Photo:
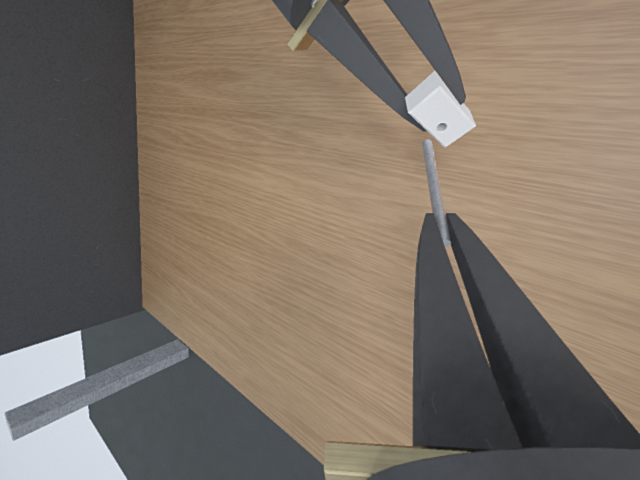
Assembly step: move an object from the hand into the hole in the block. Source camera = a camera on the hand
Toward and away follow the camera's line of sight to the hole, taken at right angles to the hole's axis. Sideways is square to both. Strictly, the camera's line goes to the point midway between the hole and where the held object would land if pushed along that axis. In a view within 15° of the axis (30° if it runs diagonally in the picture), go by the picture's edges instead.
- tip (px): x=426, y=143
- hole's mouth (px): x=441, y=127
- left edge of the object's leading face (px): x=421, y=145
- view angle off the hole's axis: 36.7°
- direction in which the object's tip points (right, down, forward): [0.10, -0.80, 0.59]
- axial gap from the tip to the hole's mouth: 0.015 m
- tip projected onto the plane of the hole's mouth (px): x=423, y=127

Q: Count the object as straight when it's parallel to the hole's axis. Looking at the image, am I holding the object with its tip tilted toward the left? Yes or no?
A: No

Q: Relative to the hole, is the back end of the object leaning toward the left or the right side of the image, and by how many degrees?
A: Toward the left side, 2.1 degrees

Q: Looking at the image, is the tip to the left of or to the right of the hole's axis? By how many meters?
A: left, 0.010 m

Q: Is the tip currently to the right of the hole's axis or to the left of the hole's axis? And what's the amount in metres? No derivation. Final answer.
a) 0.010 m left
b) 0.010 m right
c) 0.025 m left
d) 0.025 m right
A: a
